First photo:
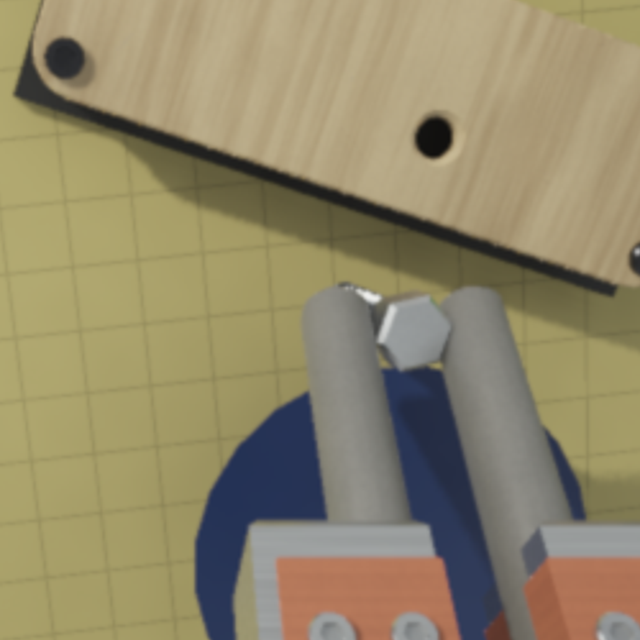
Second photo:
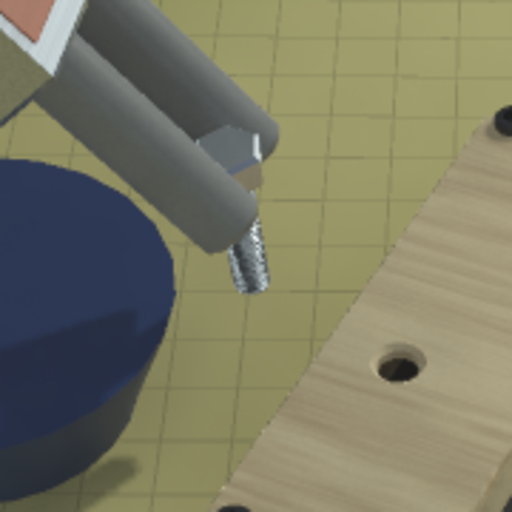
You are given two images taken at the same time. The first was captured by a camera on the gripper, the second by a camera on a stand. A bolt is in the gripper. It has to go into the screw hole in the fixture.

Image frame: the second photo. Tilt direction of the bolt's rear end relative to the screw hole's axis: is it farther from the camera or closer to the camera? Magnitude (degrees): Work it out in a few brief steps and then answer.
Tip at (251, 282)
20 mm back along its center line: (234, 188)
If it were straight, that would be at (235, 181)
The difference has a component of 6.4 px closer to the camera
At about 4.38 px/mm, that's 6.4 / 4.38 = 1.5 mm
Its rear end leans asin(1.5 / 20) = 4° that way, so its tip points farther from the camera
Answer: 4 degrees closer
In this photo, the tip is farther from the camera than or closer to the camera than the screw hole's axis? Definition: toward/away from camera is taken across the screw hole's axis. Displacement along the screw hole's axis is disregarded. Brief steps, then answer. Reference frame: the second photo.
The second photo: tip at (251, 282), screw hole at (398, 362)
The first photo: tip at (343, 299), screw hole at (438, 137)
Let g be the gap along the axis, d the offset away from the second photo's camera, and s the offset to the right in the second photo
s ≈ -21.5 mm
In the second photo it looks 14.1 mm out along the axis: 0.71 g + 0.7 d + 0.03 s = 14.1
In the first photo it looks -13.5 mm out along the axis: 0.36 g - 0.91 d - 0.21 s = -13.5
Solving: g = 0.9 mm, d = 20.2 mm
Answer: Farther
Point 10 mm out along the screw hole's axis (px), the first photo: (463, 137)
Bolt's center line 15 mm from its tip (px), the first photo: (379, 316)
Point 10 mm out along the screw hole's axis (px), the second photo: (394, 314)
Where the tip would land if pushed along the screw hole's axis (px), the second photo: (252, 286)
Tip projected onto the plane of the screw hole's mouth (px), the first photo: (341, 298)
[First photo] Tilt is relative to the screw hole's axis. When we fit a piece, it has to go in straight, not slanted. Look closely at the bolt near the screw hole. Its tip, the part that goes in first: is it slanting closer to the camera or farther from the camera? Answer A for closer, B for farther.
A
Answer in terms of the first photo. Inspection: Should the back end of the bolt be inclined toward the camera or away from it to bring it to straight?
The back end should be inclined 4° toward the camera.
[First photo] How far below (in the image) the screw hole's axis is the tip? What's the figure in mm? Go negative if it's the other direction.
28.4
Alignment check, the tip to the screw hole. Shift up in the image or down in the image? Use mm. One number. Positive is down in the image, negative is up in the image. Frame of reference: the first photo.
-28.4
